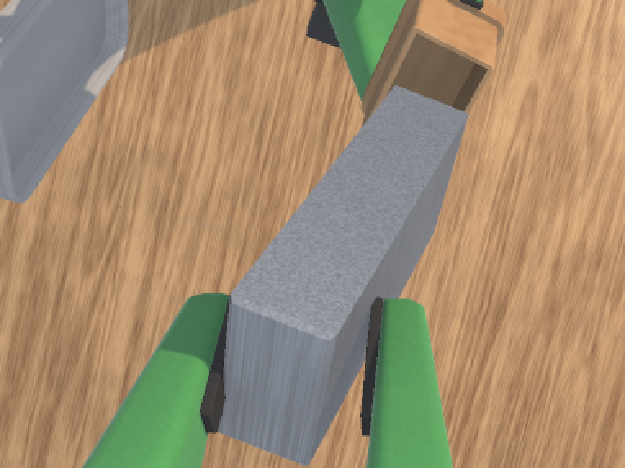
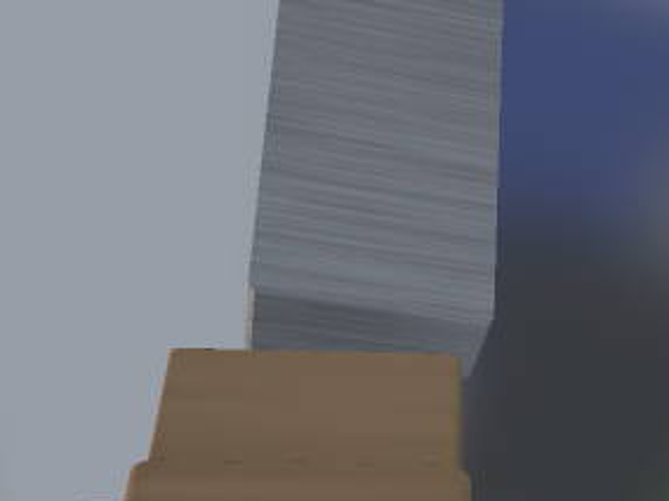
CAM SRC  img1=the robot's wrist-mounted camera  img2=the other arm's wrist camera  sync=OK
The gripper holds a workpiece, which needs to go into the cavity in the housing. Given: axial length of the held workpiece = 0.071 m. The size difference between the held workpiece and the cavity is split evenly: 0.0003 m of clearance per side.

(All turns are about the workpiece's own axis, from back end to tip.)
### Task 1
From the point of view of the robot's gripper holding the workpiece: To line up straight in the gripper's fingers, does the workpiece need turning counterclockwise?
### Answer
yes
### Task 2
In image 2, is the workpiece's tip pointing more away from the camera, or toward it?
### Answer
toward
